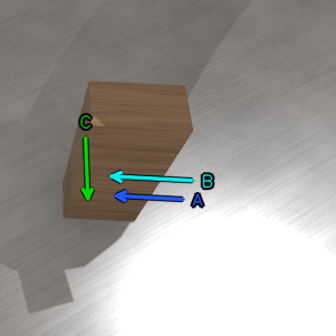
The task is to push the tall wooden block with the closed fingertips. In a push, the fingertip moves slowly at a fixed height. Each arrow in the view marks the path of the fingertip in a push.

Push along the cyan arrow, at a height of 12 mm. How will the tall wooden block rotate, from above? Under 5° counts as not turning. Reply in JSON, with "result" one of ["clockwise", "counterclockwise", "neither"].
{"result": "counterclockwise"}

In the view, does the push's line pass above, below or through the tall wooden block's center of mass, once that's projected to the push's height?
Above it

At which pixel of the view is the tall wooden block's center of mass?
(114, 161)

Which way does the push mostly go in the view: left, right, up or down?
left
